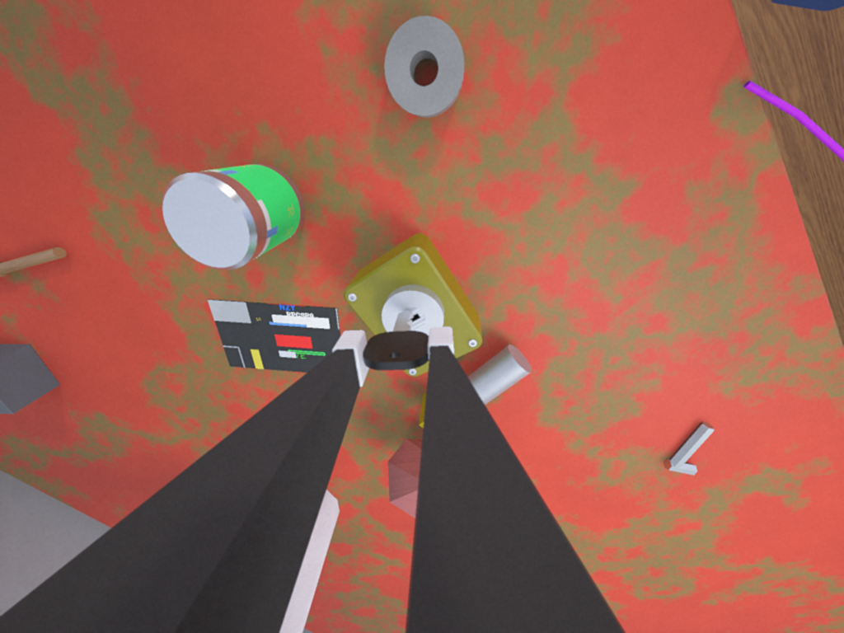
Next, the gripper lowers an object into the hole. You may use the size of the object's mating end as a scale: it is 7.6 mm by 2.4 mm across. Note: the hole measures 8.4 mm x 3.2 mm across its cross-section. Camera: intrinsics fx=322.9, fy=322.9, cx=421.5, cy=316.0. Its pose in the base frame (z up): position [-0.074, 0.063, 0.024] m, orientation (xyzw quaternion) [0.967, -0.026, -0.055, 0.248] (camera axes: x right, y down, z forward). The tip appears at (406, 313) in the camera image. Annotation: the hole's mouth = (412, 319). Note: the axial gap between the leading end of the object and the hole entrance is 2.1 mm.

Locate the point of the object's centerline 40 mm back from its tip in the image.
(396, 353)
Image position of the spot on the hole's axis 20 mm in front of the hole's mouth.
(407, 340)
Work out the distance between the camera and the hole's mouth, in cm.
16.4 cm
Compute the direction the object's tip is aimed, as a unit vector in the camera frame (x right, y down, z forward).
[0.05, -0.39, 0.92]
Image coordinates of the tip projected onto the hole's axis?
(411, 321)
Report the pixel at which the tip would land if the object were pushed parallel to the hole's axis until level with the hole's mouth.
(407, 311)
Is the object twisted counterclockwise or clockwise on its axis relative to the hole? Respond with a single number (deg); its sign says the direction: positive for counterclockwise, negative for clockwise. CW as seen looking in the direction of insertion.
-29
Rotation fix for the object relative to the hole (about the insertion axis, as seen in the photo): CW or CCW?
CCW
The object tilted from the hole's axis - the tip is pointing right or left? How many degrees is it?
left, 1 deg
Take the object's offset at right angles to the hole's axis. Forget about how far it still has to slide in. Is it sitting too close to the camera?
Yes
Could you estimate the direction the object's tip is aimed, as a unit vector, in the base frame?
[-0.05, -0.10, -0.99]
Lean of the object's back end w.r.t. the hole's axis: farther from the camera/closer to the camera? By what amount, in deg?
closer, 6 deg
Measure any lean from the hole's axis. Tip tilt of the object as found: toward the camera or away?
As found, the tip is tilted 6° away from the camera.
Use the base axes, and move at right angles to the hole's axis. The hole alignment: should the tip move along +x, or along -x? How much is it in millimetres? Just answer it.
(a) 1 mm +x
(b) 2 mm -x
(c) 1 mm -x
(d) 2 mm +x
d
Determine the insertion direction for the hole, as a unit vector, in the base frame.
[0.00, 0.00, -1.00]
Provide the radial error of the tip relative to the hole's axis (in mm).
5 mm
